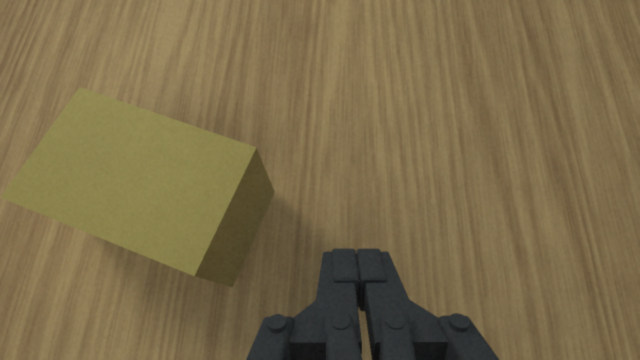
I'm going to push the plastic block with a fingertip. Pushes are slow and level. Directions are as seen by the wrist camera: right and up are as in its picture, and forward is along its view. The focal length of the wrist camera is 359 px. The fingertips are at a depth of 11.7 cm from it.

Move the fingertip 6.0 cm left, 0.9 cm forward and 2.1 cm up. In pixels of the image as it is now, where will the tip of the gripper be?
(181, 197)

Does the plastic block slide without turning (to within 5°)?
Yes.

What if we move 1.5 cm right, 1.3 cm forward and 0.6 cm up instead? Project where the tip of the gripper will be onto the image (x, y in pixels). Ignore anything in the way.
(392, 239)

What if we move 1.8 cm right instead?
(409, 263)

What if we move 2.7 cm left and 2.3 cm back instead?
(259, 284)

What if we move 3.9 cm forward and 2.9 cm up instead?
(346, 176)

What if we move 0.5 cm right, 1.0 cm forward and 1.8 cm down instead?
(366, 308)

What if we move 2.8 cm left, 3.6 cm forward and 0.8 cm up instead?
(280, 225)
